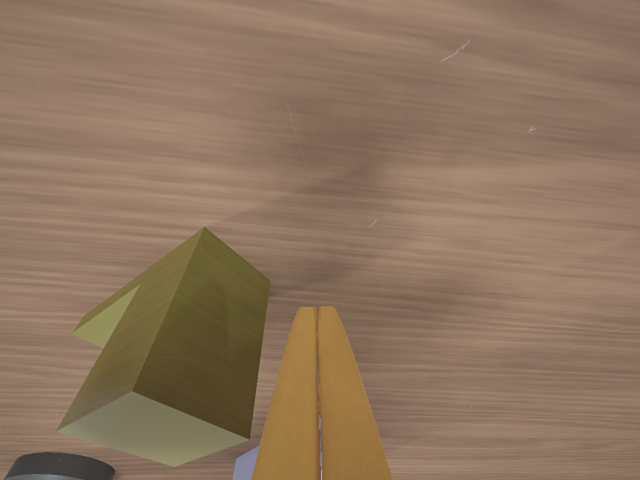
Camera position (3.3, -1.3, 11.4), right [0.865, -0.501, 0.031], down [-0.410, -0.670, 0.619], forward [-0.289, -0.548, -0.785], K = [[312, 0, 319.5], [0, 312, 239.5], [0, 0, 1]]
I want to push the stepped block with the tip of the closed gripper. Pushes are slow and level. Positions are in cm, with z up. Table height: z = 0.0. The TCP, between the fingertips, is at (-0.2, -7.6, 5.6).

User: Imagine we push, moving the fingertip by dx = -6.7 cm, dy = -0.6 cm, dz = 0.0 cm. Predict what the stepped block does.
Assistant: It slides along with almost no turn.
